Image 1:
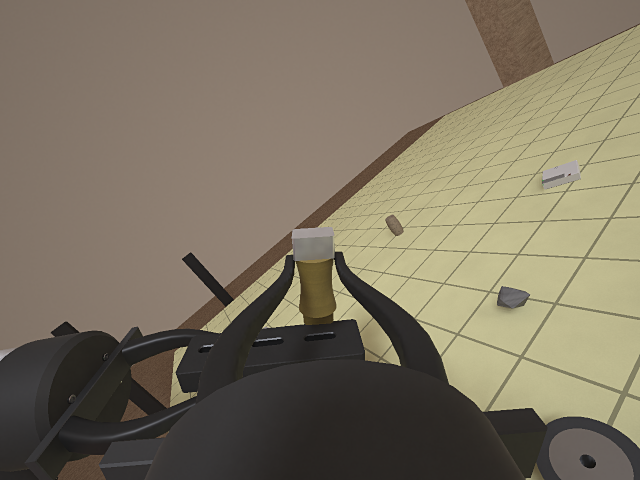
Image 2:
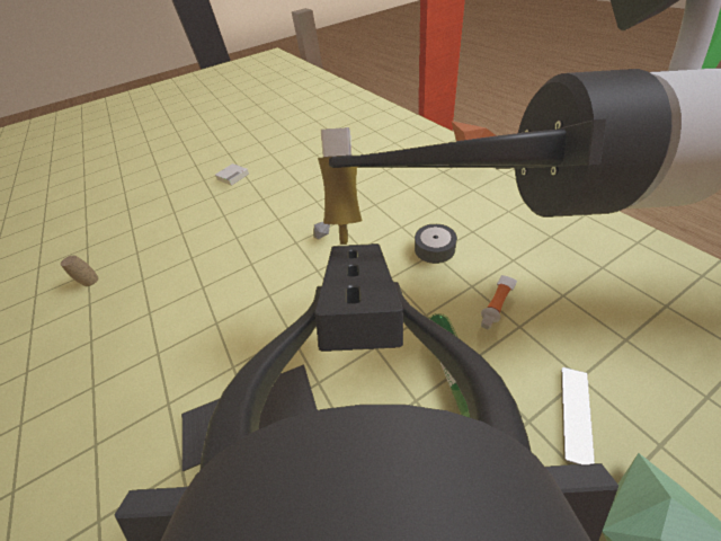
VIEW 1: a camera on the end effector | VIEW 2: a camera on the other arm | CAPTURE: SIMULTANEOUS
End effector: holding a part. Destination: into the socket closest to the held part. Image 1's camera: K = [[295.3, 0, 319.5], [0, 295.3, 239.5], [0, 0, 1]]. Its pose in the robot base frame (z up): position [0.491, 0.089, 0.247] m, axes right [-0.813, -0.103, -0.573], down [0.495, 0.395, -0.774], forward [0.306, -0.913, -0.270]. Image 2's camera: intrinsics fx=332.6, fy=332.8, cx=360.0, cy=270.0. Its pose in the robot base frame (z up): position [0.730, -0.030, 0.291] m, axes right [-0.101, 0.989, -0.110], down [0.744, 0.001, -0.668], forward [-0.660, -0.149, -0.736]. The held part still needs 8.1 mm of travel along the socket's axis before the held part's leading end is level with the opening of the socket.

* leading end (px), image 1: (318, 322)
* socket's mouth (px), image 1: (319, 336)
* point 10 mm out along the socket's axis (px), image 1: (318, 324)
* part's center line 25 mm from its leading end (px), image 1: (316, 290)
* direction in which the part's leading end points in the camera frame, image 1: [0.05, 0.93, 0.37]
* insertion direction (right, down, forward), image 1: [0.08, 0.92, 0.39]
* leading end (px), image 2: (344, 241)
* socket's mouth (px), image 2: (352, 253)
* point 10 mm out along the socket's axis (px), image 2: (351, 238)
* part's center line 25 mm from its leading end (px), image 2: (341, 201)
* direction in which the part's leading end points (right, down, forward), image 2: [0.06, 0.96, 0.27]
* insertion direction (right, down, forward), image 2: [0.05, 0.95, 0.30]
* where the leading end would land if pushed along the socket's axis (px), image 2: (345, 254)
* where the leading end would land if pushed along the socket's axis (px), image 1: (319, 331)

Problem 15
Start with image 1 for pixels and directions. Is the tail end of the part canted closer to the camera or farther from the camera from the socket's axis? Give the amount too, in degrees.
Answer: 1 deg farther

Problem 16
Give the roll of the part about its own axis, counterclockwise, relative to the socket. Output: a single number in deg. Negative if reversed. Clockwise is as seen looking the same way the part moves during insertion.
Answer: -1

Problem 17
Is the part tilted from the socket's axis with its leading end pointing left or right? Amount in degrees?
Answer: 1 deg left

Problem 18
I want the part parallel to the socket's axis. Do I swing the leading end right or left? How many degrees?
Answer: 1 deg right

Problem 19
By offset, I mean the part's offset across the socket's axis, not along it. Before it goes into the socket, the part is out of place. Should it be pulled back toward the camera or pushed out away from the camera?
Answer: Pulled back
